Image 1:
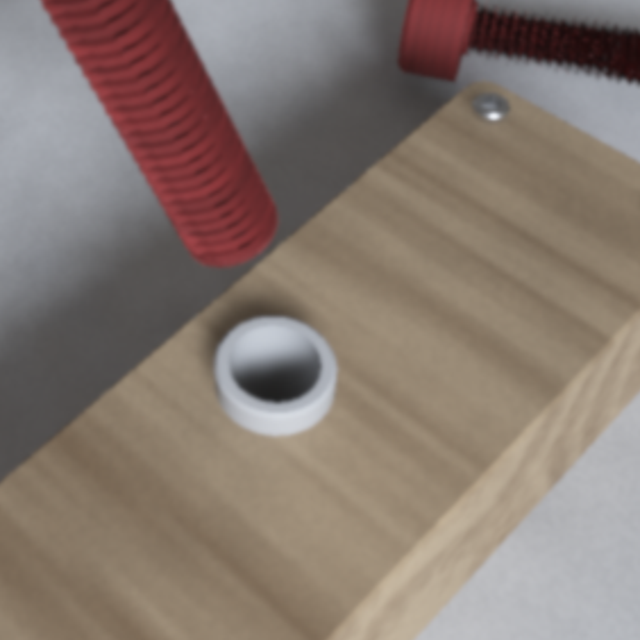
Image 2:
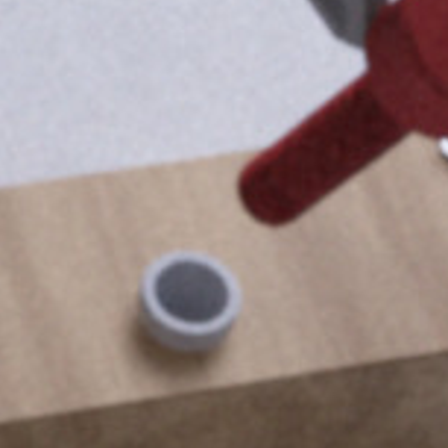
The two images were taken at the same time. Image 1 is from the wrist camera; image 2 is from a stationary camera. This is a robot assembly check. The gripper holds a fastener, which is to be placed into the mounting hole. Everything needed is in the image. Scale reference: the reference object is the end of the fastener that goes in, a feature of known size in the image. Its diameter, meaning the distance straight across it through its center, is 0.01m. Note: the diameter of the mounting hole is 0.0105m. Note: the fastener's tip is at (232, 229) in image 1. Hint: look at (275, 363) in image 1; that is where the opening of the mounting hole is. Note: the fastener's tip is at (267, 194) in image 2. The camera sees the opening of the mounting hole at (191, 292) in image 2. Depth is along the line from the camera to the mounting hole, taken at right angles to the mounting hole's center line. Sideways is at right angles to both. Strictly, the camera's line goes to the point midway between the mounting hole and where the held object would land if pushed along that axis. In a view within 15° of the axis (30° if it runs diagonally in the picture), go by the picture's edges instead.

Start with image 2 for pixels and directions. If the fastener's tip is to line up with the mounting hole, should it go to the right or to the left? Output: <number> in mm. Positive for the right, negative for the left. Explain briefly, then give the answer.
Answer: Tip at (267, 194), mounting hole at (191, 292)
Gap along the axis ≈ 25.7 mm
Pushed straight in, it lands at (227, 302)
Its miss has a component of 37.4 px to the right
Scale that way ≈ 7.39 px/mm
Offset = 37.4 / 7.39 = 5.1 mm
Final answer: -5.1
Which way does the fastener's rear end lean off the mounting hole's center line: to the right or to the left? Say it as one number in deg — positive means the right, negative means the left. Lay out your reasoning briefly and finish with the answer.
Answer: Tip at (267, 194)
30 mm back along its center line: (385, 104)
If it were straight, that would be at (319, 54)
The difference has a component of 79.0 px to the right
At about 8.18 px/mm, that's 79.0 / 8.18 = 9.7 mm
Its rear end leans asin(9.7 / 30) = 19° that way, so its tip points to the left
Final answer: 19
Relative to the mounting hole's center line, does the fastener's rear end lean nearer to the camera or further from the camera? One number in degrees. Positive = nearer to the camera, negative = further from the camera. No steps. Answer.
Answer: 5
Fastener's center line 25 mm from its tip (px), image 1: (135, 53)
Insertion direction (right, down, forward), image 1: [0.09, 0.67, 0.74]
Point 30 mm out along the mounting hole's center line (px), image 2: (236, 164)
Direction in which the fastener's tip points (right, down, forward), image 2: [-0.34, 0.30, 0.89]
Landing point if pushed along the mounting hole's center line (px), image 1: (232, 373)
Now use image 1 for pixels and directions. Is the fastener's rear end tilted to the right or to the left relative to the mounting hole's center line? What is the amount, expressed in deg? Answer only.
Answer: Left, 19°
